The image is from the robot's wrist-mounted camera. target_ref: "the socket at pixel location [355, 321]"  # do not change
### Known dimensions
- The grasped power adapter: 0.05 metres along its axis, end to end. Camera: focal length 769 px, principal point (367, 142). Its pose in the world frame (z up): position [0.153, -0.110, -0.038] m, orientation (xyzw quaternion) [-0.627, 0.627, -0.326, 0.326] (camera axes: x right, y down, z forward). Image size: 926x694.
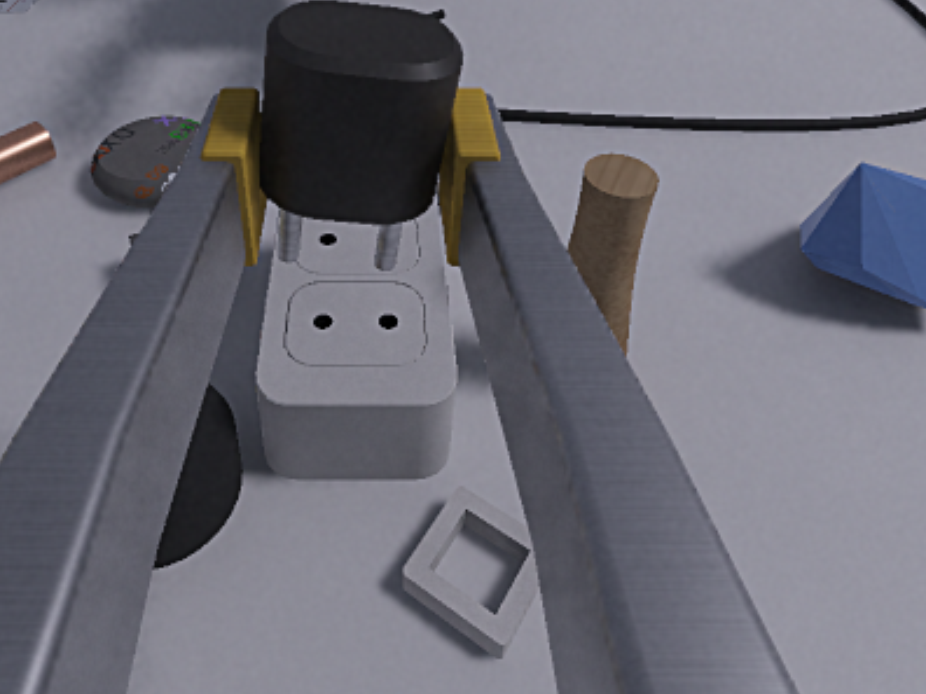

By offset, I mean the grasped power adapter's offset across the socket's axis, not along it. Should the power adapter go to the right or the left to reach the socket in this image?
The right

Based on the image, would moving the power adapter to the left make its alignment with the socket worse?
Yes

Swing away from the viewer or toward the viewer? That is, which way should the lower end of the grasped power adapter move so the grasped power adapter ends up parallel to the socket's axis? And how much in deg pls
1° away

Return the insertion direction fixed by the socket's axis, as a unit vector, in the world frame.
[0.00, 0.00, -1.00]

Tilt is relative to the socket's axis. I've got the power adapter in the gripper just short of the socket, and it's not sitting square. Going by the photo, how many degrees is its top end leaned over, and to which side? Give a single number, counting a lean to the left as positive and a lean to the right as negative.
-7°

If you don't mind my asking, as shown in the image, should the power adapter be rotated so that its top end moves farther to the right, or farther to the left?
Its top end should move 7° farther to the left.

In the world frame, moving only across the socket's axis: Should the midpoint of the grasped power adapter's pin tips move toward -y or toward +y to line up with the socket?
-y

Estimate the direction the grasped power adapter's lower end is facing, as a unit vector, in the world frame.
[-0.03, 0.12, -0.99]

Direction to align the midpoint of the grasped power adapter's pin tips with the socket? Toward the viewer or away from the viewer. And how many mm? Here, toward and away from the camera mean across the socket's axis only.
42.7 mm away

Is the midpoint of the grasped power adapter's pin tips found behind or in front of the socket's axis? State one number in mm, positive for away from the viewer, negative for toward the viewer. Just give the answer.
-42.7

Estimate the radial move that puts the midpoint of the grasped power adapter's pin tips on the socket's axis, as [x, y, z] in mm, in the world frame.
[42.9, -2.7, 0.0]
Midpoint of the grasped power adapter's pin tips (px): (336, 261)
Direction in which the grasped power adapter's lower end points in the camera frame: [-0.12, 0.83, 0.55]
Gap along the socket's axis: 65.2 mm
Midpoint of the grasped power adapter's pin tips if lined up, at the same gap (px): (353, 137)
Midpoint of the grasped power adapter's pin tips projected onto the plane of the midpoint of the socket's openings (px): (342, 455)
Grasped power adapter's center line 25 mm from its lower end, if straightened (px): (332, 158)
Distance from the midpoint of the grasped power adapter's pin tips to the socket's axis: 43.0 mm
